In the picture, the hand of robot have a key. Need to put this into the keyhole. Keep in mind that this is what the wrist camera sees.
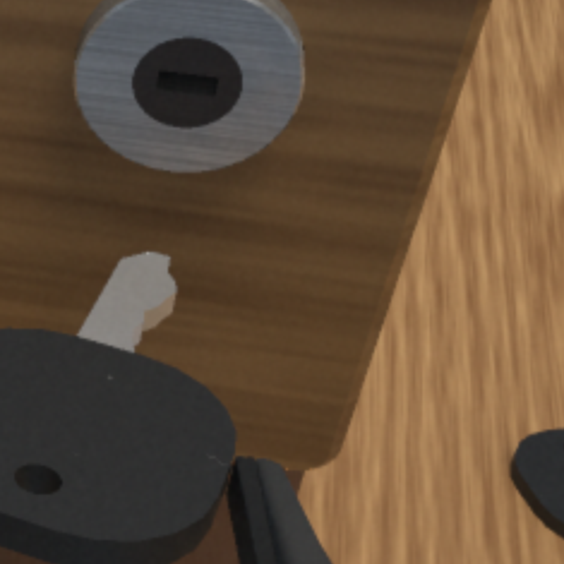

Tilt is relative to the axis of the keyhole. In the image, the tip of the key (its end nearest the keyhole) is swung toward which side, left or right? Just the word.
right
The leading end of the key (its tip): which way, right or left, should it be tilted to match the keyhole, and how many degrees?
Left, 13°
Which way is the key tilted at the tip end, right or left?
Right
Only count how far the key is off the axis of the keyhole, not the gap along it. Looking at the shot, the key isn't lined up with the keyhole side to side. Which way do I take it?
Right
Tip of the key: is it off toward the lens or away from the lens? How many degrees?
Away from the lens, 10°
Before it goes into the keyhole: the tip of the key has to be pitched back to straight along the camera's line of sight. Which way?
Toward the lens
